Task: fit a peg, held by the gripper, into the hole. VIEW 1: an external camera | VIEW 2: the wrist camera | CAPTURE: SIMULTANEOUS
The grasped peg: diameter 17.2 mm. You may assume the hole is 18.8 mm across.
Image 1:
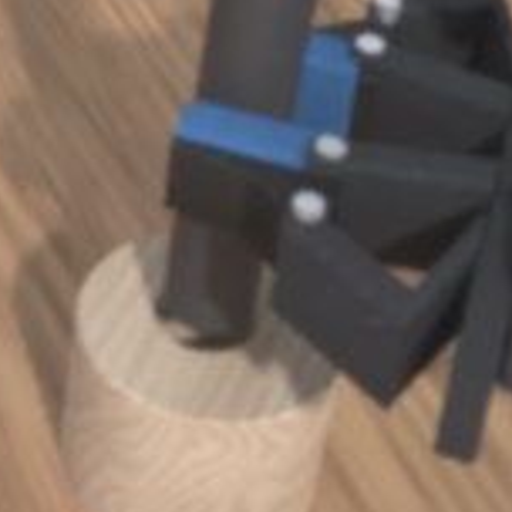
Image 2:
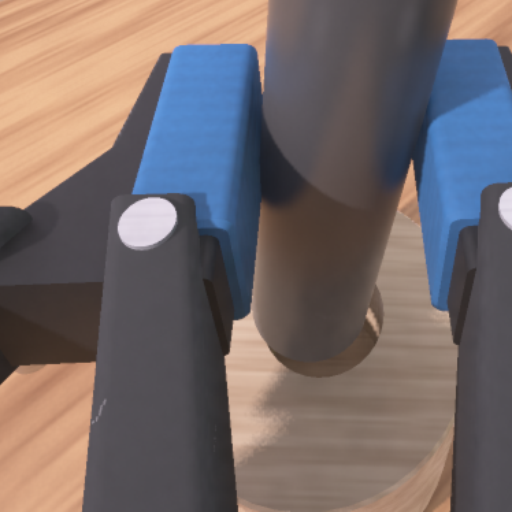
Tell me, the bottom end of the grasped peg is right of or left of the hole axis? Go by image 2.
Left
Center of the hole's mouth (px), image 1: [204, 314]
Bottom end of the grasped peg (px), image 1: [206, 306]
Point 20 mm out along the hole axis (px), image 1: [219, 228]
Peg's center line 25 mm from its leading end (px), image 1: [228, 187]
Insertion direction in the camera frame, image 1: [-0.08, 0.86, 0.50]
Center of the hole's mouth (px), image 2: [322, 312]
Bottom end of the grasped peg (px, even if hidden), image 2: [309, 304]
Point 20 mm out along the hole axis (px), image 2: [318, 242]
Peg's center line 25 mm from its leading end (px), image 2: [326, 208]
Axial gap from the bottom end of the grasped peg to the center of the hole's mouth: 4 mm
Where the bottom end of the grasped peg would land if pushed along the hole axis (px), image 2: [310, 315]
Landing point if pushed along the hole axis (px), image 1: [204, 321]

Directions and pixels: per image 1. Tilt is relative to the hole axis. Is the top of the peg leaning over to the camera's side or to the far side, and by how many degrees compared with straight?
To the far side, 7.0 degrees.

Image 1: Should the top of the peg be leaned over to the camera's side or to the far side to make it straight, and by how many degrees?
To the camera's side, 7.0 degrees.
